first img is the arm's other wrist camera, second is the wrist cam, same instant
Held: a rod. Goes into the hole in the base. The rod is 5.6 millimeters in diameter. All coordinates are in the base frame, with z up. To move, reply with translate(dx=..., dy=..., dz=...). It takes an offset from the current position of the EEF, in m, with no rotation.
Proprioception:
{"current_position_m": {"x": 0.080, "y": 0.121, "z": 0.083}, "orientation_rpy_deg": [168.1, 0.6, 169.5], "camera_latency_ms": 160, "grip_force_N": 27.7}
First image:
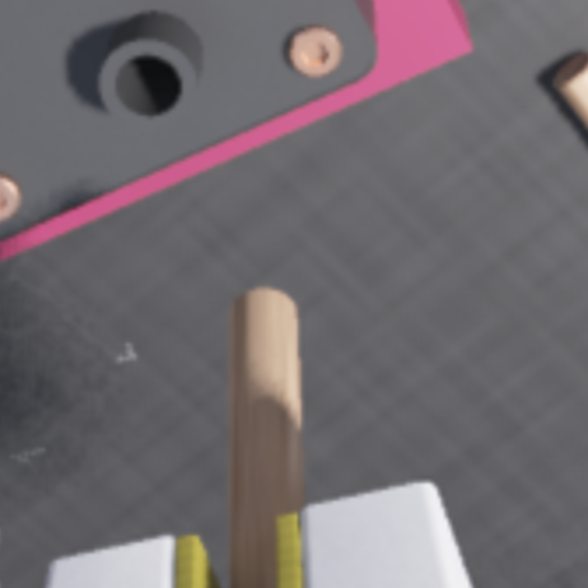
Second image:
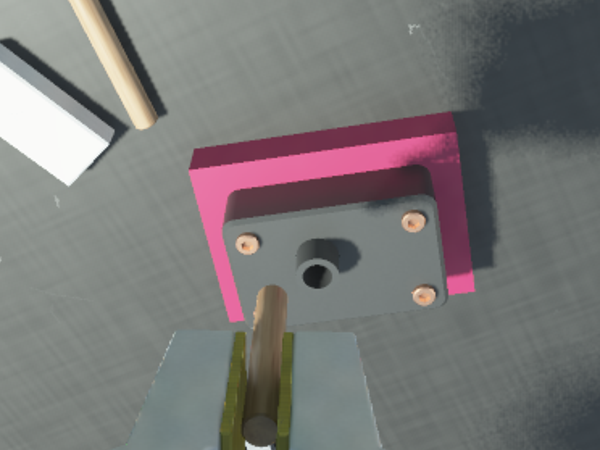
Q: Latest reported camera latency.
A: 160 ms
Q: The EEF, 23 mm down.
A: translate(dx=0.000, dy=0.000, dz=-0.023)
